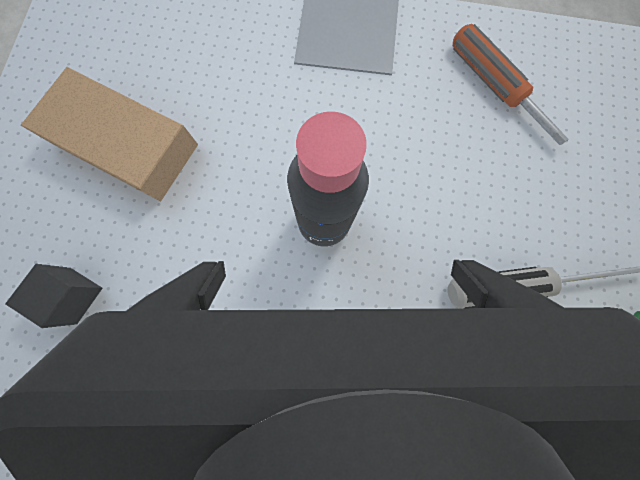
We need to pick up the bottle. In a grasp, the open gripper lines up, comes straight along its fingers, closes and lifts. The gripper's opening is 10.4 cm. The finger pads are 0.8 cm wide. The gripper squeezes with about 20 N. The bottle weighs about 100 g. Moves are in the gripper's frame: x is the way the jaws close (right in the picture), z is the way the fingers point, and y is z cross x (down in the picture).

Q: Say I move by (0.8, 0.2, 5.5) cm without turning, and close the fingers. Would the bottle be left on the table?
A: Yes

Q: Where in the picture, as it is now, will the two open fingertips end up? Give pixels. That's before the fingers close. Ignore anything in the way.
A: (262, 228) and (427, 227)

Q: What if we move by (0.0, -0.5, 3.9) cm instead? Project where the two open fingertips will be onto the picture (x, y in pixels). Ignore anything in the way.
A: (243, 225) and (424, 225)

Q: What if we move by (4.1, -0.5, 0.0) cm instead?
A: (314, 259) and (542, 257)

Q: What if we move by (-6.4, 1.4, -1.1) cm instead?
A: (77, 308) and (313, 306)

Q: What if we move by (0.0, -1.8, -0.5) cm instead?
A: (217, 236) and (464, 235)

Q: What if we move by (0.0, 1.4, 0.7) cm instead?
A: (232, 286) and (441, 284)

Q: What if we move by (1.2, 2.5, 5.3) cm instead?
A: (271, 261) and (429, 260)

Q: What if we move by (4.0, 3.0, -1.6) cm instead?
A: (312, 344) and (542, 342)

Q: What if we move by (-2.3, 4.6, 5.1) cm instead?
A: (221, 289) and (375, 288)
